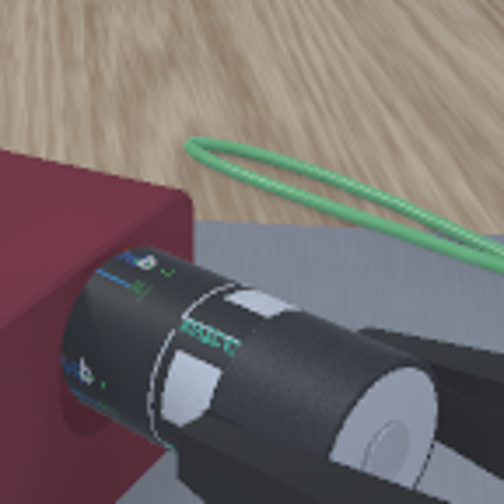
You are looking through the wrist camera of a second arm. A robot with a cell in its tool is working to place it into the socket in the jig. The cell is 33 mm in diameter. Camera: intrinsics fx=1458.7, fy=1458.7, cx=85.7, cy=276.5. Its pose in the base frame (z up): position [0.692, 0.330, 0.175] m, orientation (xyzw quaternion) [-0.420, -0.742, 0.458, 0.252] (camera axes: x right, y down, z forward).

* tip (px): x=124, y=327
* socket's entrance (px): x=105, y=354
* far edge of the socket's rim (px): x=140, y=363
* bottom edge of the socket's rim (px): x=81, y=437
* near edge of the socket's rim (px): x=66, y=344
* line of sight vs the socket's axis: 64°
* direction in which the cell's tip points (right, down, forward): [-0.68, -0.31, 0.67]
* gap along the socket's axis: 4.4 mm
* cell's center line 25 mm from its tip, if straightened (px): x=241, y=360
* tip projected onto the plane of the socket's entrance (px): x=104, y=322
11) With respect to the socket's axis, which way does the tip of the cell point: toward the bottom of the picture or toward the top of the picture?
up
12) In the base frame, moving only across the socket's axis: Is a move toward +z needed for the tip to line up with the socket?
no
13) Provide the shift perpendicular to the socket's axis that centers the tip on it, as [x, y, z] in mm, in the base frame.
[-0.4, 0.0, -7.4]
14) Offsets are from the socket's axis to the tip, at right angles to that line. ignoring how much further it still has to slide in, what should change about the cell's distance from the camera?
make it farther
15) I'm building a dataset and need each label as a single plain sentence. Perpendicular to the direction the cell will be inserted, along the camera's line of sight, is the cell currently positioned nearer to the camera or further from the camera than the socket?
It is positioned nearer to the camera.
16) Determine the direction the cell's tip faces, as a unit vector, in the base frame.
[-0.28, -0.96, -0.01]
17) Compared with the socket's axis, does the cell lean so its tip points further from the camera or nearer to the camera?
further
